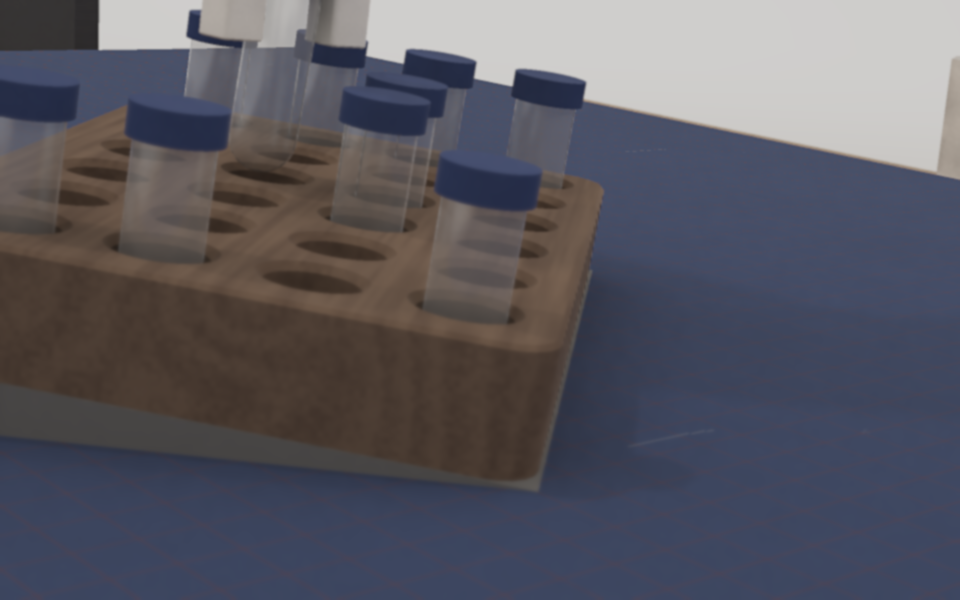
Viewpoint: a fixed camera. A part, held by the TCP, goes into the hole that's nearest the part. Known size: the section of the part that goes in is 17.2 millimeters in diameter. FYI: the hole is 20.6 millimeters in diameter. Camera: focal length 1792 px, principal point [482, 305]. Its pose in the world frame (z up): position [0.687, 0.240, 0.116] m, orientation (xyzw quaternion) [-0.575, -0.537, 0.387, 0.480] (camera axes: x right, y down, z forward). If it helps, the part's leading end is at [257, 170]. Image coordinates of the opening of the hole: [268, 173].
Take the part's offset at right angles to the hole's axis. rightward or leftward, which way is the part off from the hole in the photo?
leftward
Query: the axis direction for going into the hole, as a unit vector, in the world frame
[-0.02, -0.10, -1.00]
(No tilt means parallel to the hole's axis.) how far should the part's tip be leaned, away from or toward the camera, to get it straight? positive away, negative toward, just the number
+2°
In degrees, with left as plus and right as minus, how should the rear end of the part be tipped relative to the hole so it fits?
+2°
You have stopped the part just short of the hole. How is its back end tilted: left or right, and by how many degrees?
Right, 2°
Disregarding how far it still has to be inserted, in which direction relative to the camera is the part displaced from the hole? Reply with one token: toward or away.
toward
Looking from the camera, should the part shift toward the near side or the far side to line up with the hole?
Far side
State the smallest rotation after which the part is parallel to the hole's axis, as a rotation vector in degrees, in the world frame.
[2, 1, 0]
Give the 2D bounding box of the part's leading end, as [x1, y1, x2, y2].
[250, 169, 263, 172]
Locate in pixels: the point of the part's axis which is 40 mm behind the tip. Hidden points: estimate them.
[283, 14]
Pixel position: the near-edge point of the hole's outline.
[267, 181]
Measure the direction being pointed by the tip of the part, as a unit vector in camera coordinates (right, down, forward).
[-0.19, 0.96, 0.22]
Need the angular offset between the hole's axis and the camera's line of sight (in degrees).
79°
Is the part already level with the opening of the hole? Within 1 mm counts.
yes
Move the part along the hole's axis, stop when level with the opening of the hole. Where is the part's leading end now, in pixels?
[256, 173]
